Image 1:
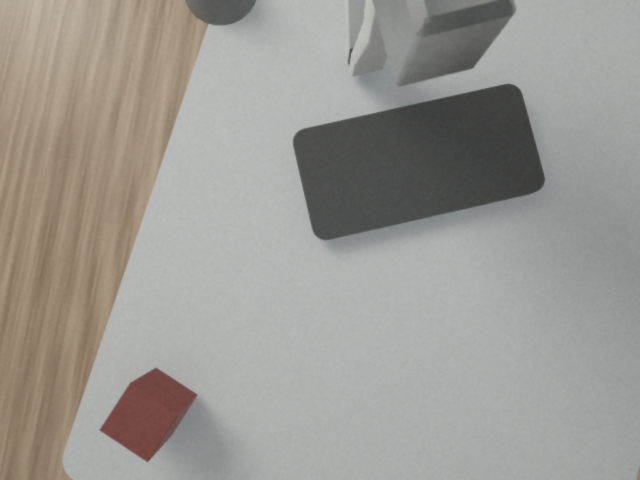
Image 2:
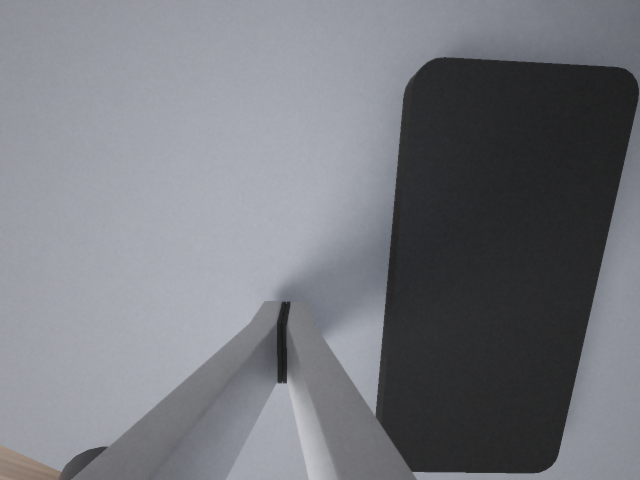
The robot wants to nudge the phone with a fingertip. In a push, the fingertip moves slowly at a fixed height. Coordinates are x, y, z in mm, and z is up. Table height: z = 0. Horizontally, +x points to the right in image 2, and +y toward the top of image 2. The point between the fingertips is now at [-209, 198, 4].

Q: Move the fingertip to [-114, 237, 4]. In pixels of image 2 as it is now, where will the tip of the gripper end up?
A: [528, 233]

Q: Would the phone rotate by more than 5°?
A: Yes

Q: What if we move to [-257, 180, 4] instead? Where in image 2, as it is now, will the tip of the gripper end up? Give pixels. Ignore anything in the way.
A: [171, 368]
